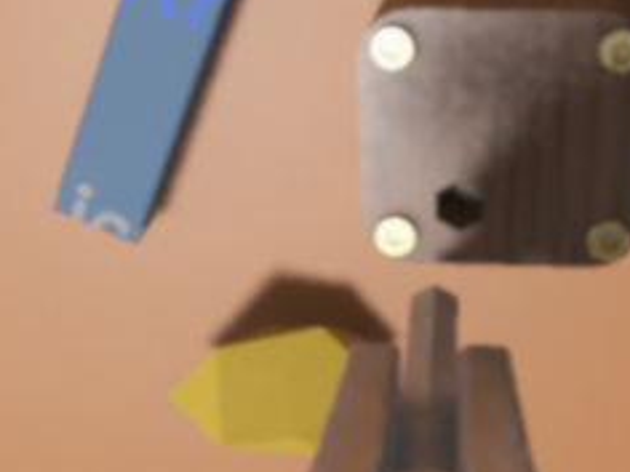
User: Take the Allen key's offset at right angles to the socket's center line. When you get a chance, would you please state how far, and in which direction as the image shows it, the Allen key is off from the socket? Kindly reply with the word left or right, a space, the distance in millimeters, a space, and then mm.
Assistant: left 1 mm

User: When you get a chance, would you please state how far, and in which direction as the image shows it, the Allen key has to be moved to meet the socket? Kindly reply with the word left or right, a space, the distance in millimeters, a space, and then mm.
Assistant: right 1 mm

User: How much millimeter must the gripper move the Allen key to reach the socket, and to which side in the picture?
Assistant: 1 mm to the right

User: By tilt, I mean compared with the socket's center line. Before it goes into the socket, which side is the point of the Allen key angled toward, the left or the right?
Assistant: It's angled toward the left.

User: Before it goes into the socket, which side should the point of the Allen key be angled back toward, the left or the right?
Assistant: It should be angled back toward the right.

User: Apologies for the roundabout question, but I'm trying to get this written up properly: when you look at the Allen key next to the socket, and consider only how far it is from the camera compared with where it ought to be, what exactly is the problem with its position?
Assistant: It's too far from the camera

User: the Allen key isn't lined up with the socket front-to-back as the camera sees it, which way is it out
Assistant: back, away from the camera
